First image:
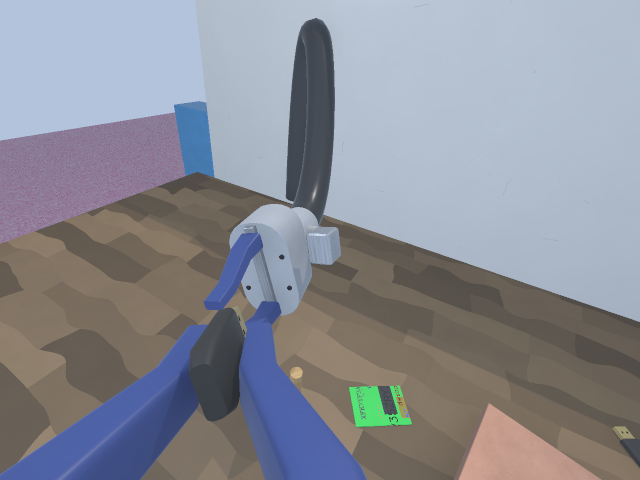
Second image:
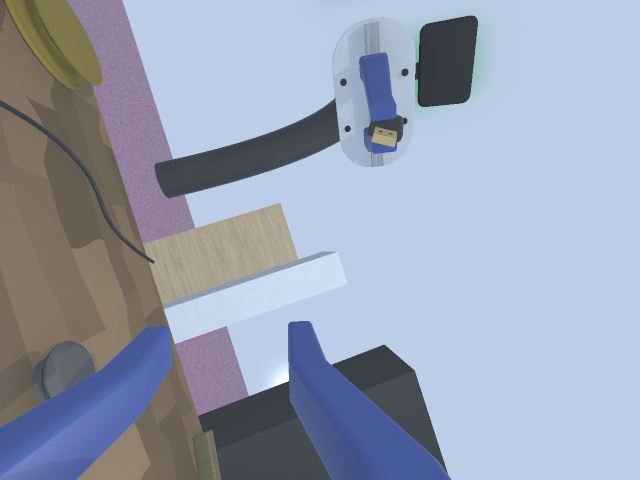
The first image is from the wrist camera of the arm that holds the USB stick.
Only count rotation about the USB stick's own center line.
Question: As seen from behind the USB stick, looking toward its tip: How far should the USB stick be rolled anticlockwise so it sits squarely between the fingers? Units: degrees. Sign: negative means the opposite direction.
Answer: -18.3
